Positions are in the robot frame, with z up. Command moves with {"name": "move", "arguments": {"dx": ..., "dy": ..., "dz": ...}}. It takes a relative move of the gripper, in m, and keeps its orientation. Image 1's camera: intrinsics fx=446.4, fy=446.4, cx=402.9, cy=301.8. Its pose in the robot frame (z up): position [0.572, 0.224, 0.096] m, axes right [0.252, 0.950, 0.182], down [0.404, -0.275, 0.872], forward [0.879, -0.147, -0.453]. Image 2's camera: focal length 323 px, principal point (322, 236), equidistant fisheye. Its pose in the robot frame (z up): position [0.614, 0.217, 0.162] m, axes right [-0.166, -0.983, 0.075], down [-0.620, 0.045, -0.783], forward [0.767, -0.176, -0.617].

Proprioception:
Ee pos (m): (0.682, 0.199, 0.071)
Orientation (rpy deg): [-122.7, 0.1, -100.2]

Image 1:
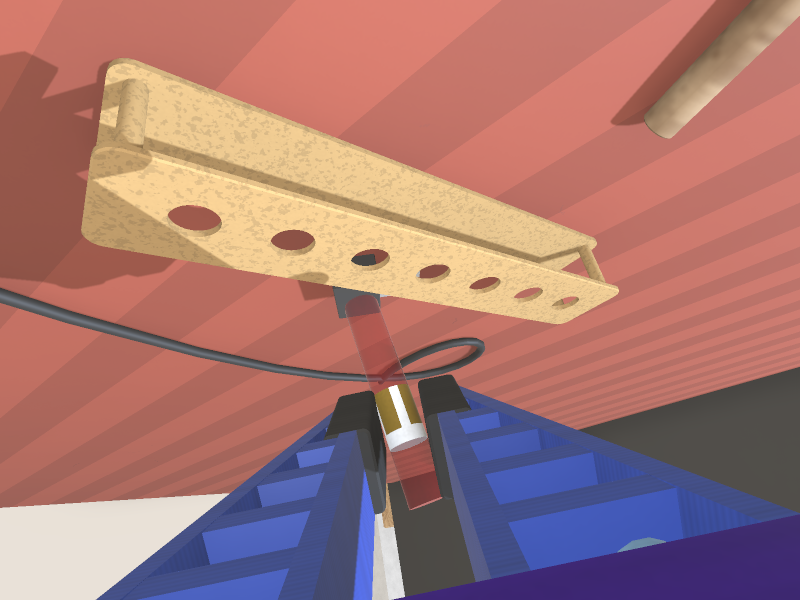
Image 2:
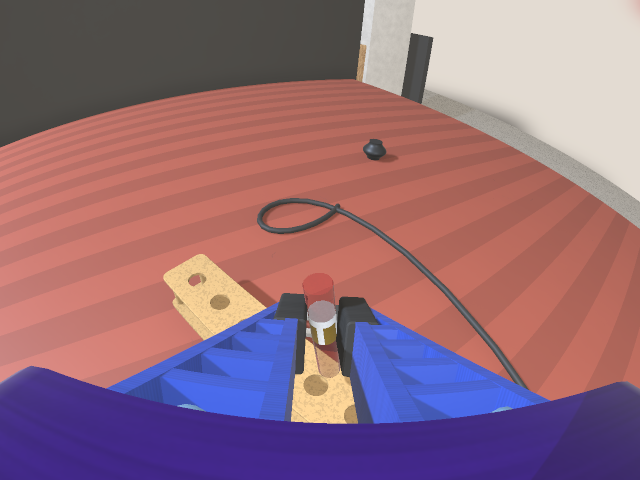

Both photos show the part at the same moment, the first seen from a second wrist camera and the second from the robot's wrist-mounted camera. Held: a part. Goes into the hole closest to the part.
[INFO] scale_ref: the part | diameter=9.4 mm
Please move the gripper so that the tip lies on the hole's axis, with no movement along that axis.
{"name": "move", "arguments": {"dx": -0.001, "dy": 0.005, "dz": 0.000}}
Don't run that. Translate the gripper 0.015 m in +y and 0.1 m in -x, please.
{"name": "move", "arguments": {"dx": -0.100, "dy": 0.015, "dz": 0.000}}
